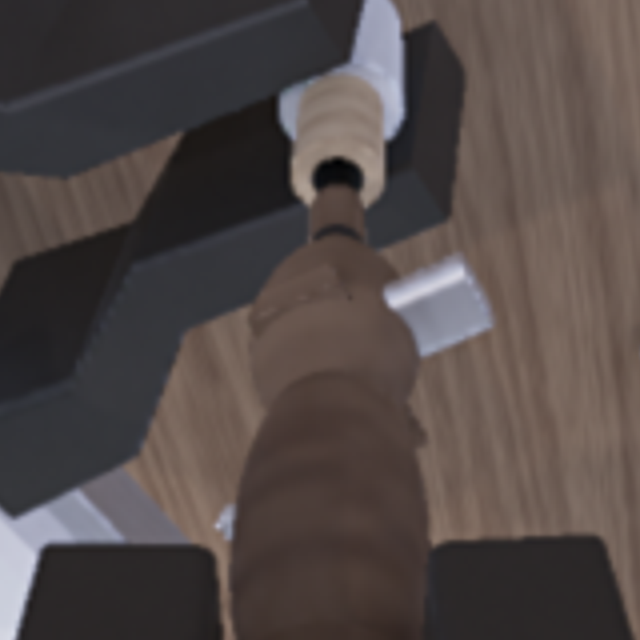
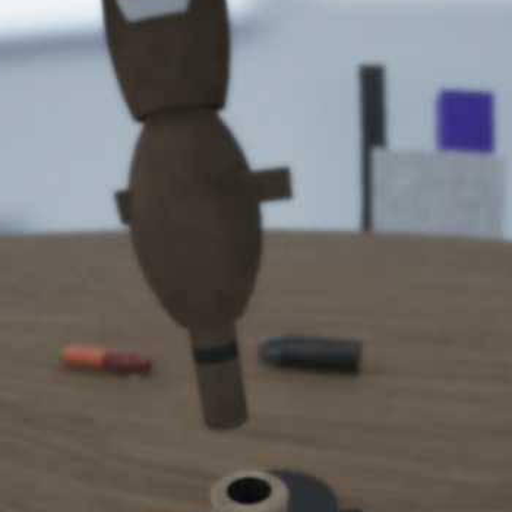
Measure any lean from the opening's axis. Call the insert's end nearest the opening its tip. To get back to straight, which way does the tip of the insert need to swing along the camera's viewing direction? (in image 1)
Toward the camera
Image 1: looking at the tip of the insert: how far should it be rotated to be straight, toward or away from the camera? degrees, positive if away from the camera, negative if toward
-6.9°
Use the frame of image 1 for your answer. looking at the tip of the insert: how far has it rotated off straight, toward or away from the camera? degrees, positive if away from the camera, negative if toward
+6.9°
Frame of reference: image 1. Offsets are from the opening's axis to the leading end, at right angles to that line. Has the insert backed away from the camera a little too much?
No
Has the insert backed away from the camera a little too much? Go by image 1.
No
